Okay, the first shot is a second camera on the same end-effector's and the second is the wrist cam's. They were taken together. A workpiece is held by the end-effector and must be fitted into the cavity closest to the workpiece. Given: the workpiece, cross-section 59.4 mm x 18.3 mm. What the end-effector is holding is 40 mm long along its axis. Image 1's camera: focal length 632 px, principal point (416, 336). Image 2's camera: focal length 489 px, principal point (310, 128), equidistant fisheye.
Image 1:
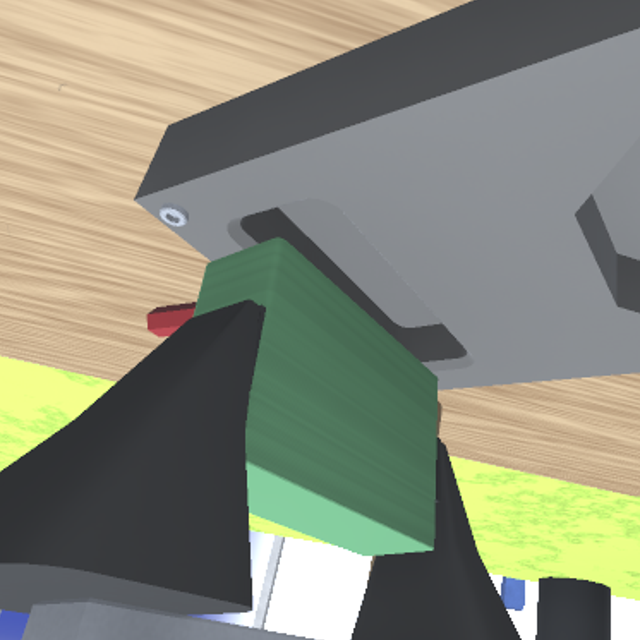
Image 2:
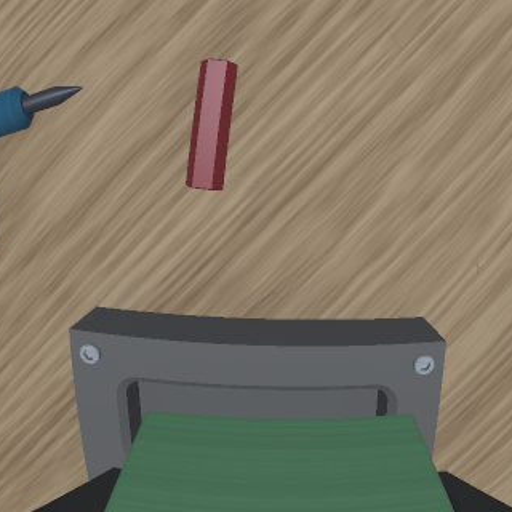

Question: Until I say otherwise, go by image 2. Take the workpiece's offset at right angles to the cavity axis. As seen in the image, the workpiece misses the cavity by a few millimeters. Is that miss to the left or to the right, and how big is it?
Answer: To the right, 5.5 mm

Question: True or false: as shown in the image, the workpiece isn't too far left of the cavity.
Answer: True

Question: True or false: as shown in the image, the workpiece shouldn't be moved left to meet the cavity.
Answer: False

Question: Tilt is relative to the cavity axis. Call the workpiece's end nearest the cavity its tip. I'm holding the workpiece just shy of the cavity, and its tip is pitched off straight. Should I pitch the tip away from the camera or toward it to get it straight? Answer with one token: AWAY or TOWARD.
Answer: AWAY

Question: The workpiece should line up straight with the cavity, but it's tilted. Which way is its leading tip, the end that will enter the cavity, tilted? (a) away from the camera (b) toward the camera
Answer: b

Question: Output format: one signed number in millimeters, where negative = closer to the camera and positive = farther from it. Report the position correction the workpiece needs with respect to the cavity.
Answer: 1.6

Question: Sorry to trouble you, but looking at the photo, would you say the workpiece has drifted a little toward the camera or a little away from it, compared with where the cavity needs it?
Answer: toward

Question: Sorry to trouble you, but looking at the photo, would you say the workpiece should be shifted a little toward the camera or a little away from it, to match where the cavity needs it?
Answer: away
